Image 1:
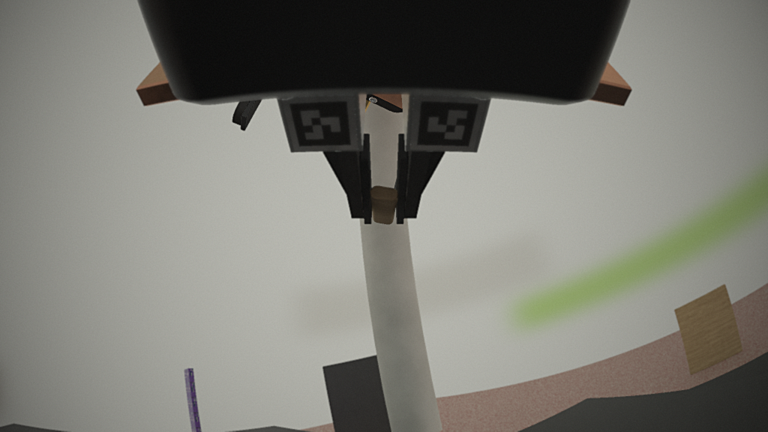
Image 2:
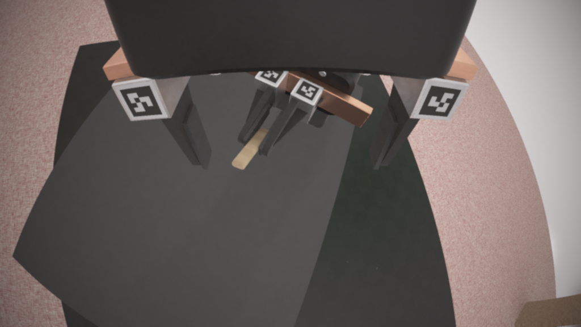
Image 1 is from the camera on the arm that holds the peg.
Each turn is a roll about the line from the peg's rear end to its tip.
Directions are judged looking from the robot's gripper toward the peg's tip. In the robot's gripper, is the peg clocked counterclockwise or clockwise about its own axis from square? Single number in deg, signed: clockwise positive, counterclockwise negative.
10
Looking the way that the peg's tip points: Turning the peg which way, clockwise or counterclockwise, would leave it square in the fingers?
counterclockwise
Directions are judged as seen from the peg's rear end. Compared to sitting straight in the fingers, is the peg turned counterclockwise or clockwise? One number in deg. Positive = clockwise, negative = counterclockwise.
10
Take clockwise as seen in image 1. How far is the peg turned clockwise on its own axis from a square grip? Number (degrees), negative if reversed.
10
